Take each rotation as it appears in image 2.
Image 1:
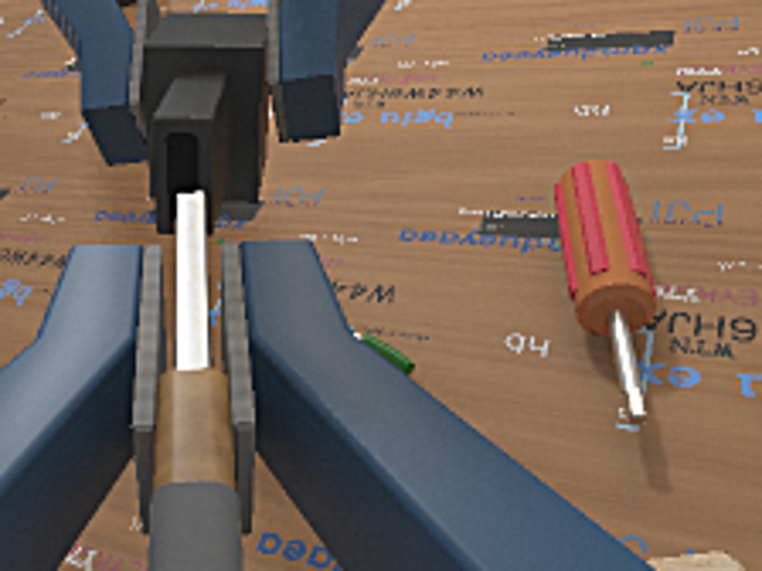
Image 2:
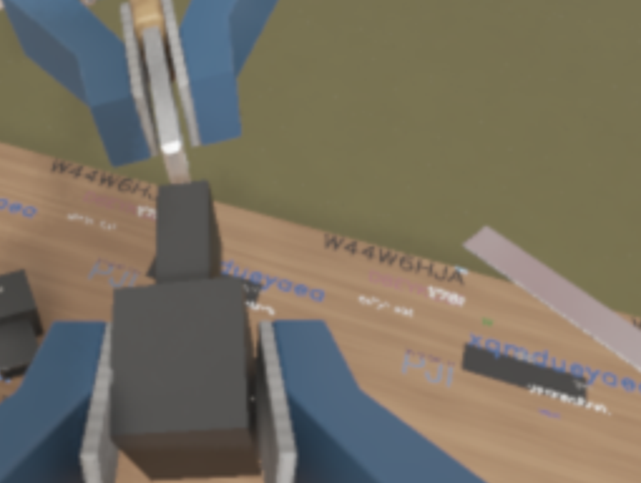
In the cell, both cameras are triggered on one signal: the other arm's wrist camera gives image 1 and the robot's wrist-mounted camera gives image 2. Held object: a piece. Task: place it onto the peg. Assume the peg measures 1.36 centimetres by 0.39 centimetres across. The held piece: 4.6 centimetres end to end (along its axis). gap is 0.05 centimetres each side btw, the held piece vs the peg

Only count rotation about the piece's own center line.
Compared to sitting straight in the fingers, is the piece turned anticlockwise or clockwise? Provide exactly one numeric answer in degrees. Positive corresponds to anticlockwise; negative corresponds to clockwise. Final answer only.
10
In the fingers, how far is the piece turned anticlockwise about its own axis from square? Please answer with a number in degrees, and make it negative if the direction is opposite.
10
